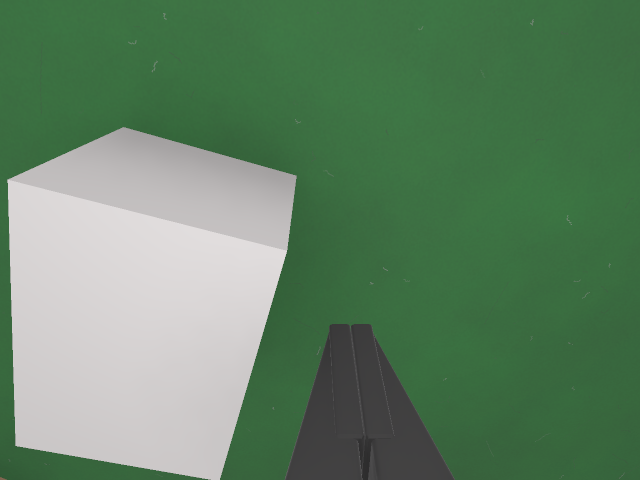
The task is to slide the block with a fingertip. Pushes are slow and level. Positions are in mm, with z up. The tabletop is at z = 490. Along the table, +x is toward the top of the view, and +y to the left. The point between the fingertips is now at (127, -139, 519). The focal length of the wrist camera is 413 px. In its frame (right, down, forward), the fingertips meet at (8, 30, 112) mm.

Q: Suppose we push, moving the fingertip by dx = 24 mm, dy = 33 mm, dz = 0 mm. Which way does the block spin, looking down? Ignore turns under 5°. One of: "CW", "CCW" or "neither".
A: CCW

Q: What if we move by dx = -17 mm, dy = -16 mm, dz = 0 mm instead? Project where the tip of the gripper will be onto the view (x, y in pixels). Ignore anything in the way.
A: (403, 396)
